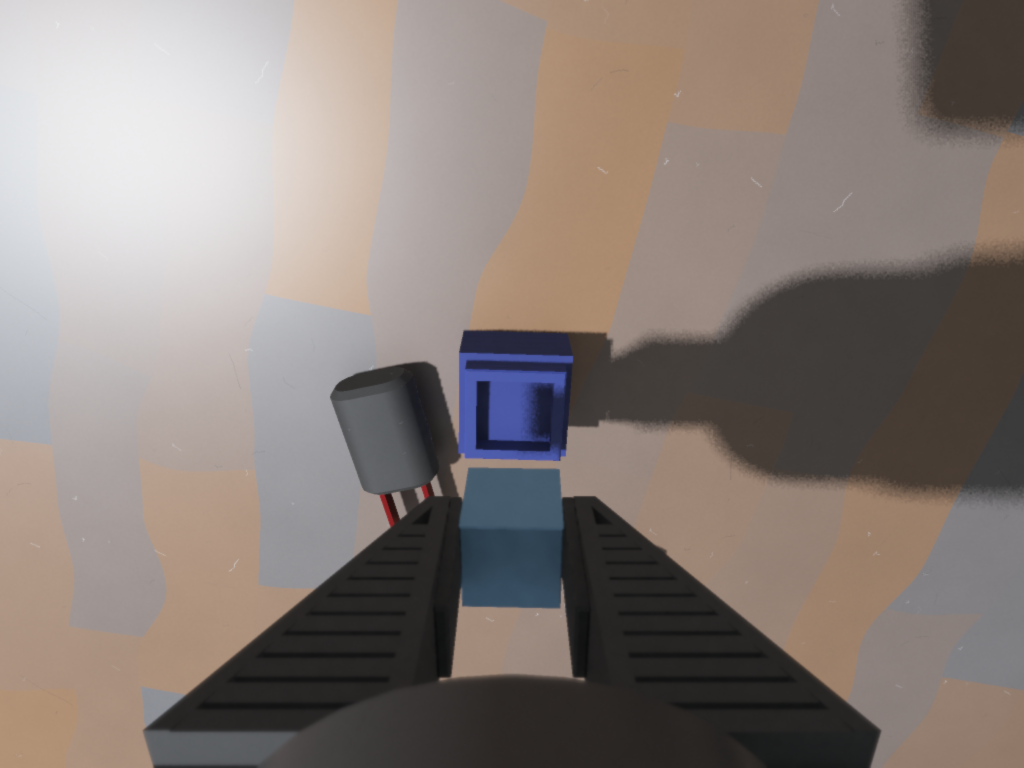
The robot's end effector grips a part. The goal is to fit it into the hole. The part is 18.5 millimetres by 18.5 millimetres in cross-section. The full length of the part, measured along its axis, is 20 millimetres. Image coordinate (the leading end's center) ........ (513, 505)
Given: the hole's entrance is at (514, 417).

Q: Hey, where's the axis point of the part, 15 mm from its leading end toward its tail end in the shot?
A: (511, 551)
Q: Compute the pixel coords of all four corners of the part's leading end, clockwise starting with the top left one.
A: (468, 466), (559, 467), (557, 541), (470, 540)
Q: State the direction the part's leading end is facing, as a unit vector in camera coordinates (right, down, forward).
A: [0.03, -0.42, 0.91]
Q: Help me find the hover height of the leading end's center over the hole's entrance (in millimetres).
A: 35.1
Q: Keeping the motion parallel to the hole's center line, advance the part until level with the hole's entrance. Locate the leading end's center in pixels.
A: (513, 429)
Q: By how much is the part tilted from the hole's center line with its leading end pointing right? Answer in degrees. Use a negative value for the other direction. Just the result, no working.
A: 2
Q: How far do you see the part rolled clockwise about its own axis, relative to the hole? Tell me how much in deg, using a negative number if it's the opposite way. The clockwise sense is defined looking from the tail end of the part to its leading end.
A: -2
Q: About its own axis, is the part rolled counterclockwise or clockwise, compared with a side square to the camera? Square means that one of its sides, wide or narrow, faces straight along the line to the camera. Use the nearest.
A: Counterclockwise
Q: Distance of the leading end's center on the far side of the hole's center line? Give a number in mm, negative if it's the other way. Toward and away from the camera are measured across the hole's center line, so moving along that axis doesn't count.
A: 3.5
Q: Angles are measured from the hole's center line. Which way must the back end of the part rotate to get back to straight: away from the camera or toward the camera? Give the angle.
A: Toward the camera, 2°
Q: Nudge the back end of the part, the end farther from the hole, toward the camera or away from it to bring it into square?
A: Toward the camera
